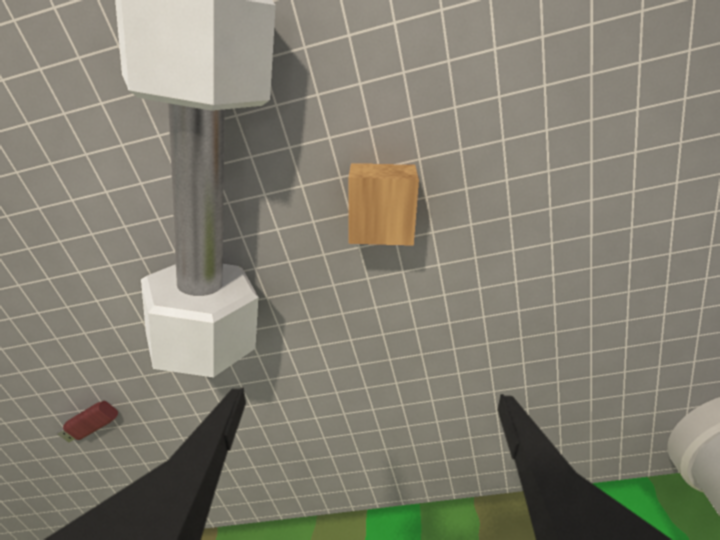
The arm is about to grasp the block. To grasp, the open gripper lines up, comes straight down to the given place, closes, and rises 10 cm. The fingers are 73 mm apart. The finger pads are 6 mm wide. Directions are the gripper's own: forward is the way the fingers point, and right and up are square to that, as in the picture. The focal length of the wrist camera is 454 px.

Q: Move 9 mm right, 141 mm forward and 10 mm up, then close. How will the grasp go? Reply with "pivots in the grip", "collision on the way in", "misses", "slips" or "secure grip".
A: secure grip

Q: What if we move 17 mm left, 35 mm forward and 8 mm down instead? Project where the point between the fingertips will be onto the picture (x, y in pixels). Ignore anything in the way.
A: (325, 343)

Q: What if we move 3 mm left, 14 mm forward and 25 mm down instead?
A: (360, 423)
